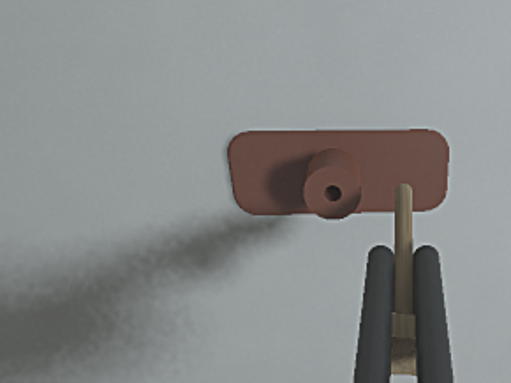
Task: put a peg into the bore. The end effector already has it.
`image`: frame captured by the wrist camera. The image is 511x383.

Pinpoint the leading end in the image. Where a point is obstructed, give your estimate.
[403, 189]
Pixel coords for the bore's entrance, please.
[332, 193]
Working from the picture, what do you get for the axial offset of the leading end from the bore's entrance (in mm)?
8 mm
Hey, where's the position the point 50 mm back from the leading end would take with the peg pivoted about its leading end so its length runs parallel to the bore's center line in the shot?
[426, 267]
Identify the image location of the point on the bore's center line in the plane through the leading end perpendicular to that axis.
[331, 203]
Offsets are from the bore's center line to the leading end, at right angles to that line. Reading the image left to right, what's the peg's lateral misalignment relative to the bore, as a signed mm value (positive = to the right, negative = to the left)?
+23 mm
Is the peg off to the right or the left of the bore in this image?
The right
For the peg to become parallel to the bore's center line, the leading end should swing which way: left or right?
left
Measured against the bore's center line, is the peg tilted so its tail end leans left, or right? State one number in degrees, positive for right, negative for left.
-7
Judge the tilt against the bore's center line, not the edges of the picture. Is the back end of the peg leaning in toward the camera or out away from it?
away
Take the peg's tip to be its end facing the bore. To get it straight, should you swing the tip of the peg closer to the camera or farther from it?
farther
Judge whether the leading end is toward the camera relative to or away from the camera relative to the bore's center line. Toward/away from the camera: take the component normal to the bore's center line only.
toward
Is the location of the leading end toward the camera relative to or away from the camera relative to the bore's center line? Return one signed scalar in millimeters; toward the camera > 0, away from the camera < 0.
2
